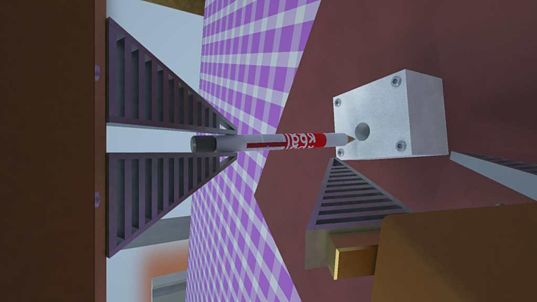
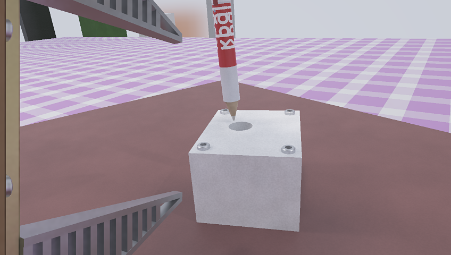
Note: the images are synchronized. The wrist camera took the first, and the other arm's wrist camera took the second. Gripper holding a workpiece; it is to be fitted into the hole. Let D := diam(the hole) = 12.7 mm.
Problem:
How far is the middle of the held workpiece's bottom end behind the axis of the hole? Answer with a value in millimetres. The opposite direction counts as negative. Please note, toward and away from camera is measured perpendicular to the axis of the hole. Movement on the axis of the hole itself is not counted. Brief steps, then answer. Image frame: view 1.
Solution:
View 1: leading end at (355, 139), hole at (362, 131)
View 2: leading end at (233, 120), hole at (240, 126)
Let g be the gap along the axis, d the offset away from view 1's camera, and s the offset downward in view 1
s ≈ 5.2 mm
In view 1 it looks 3.8 mm out along the axis: 0.66 g + 0.75 d - 0.02 s = 3.8
In view 2 it looks 3.3 mm out along the axis: 0.93 g + 0.35 d + 0.13 s = 3.3
Solving: g = 1.3 mm, d = 4.1 mm
Answer: +4.1
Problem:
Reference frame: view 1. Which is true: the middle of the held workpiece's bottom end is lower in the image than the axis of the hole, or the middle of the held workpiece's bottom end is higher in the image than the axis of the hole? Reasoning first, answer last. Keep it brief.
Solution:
Leading end at (355, 139), hole at (362, 131)
Gap along the axis ≈ 1.4 mm
Pushed straight in, it lands at (356, 139)
Its miss has a component of 7.6 px toward the bottom of the picture
Scale that way ≈ 1.47 px/mm
Offset = 7.6 / 1.47 = 5.2 mm
Answer: Lower
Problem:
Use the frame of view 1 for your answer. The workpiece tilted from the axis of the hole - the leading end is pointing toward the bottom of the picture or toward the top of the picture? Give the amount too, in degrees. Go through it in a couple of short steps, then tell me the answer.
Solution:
Leading end at (355, 139)
50 mm back along its center line: (295, 141)
If it were straight, that would be at (294, 136)
The difference has a component of 4.2 px toward the bottom of the picture
At about 1.69 px/mm, that's 4.2 / 1.69 = 2.5 mm
Its rear end leans asin(2.5 / 50) = 3° that way, so its leading end points toward the top of the picture
Answer: Up, 3°
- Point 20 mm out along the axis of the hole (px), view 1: (339, 130)
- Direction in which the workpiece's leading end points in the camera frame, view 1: [0.88, -0.05, 0.48]
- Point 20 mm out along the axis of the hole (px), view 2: (238, 89)
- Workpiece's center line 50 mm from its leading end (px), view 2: (223, 23)
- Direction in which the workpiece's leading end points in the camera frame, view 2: [0.11, 0.93, 0.36]
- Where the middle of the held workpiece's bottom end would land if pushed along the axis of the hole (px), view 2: (233, 122)
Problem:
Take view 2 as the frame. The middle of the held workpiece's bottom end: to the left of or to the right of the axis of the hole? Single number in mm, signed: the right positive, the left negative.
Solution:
-3.4
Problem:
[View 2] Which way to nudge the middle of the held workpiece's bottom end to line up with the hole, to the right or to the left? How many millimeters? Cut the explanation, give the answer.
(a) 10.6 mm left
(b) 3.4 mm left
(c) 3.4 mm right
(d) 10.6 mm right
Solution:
c
